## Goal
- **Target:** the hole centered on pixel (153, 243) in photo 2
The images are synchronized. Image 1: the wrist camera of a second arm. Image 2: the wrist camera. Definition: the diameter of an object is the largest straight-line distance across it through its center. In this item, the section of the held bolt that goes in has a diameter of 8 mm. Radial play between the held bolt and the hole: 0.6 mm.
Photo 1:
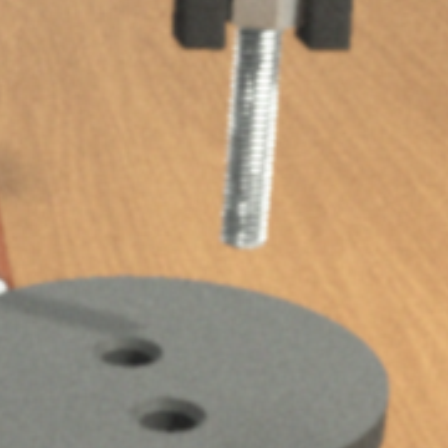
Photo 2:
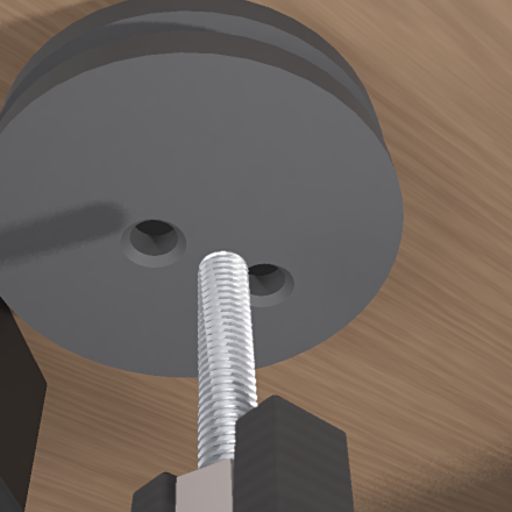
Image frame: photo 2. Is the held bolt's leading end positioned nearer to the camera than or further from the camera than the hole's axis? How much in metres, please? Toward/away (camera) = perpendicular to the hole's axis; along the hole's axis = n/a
0.014 m nearer
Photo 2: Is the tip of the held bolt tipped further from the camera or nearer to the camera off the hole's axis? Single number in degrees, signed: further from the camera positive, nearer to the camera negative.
+1
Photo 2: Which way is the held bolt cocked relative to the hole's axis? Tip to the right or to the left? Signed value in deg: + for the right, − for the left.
0
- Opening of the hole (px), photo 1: (127, 351)
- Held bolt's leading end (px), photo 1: (242, 241)
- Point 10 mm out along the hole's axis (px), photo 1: (130, 299)
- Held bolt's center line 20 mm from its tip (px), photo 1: (251, 130)
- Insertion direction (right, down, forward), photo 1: [-0.10, 0.93, 0.37]
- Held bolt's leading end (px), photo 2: (222, 268)
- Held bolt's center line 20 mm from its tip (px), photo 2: (226, 367)
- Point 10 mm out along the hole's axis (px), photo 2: (151, 280)
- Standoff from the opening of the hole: 0.021 m
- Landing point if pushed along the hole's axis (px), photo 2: (219, 186)
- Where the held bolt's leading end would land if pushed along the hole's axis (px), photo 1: (233, 353)
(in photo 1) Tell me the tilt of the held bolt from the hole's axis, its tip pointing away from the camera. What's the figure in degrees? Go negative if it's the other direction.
-1
